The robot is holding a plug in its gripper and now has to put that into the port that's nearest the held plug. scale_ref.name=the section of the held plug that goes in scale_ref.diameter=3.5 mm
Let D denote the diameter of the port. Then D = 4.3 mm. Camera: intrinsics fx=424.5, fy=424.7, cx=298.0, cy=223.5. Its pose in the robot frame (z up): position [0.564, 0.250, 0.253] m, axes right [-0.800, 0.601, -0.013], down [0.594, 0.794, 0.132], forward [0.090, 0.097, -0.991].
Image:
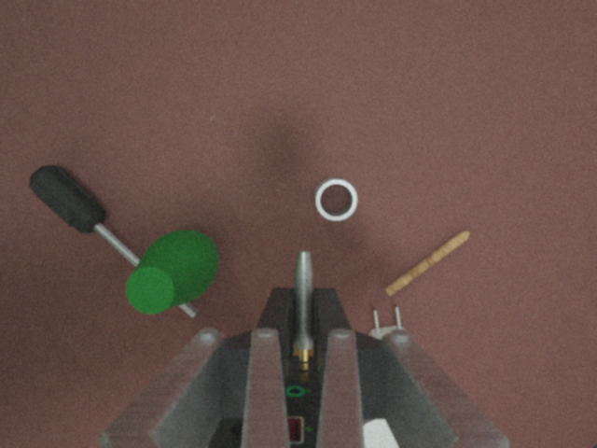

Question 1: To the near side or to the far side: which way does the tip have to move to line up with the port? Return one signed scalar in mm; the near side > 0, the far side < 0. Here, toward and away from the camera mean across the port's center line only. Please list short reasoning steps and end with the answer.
Tip at [303, 380], port at [295, 391]
Gap along the axis ≈ 2.8 mm
Pushed straight in, it lands at [303, 387]
Its miss has a component of 3.5 px to the far side
Scale that way ≈ 1.36 px/mm
Offset = 3.5 / 1.36 = 2.6 mm
Answer: +2.6

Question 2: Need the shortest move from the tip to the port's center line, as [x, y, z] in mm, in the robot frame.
[2.5, -1.9, 2.6]

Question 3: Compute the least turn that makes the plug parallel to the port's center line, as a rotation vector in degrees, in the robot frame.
[0, 0, 0]

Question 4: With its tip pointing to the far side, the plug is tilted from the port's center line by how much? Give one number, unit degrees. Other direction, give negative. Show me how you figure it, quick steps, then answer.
If it were straight, the plug would be seen about 62° from end-on
It's seen about 62° from end-on
Its back end leans 62 - 62 = 0°
Answer: 0

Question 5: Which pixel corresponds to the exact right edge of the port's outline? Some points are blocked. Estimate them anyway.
[300, 391]

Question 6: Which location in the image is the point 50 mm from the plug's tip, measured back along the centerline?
[303, 252]

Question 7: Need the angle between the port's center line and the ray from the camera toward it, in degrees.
61 degrees

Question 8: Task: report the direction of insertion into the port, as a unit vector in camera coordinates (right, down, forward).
[0.00, 0.99, 0.13]

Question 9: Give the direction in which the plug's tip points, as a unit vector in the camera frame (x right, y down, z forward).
[0.00, 0.99, 0.13]

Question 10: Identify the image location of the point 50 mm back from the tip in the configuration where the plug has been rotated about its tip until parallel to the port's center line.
[303, 252]
